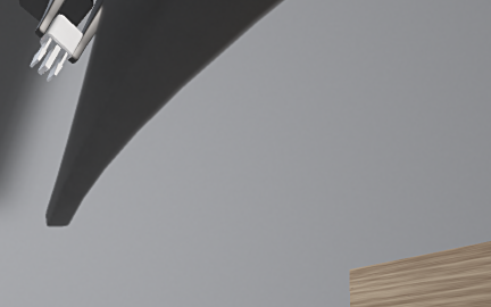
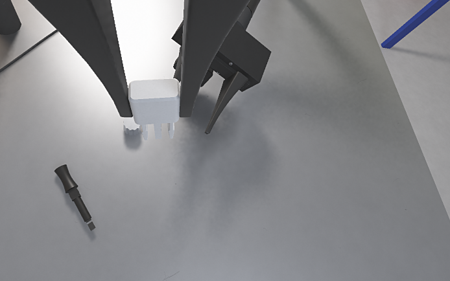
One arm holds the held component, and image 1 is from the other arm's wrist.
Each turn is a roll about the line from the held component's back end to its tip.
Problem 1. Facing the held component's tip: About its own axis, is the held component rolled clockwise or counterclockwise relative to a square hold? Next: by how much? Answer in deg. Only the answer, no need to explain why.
clockwise, 4 degrees

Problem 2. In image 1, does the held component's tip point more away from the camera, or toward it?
toward

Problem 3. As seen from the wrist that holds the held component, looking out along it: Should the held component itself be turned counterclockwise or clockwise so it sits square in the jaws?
clockwise
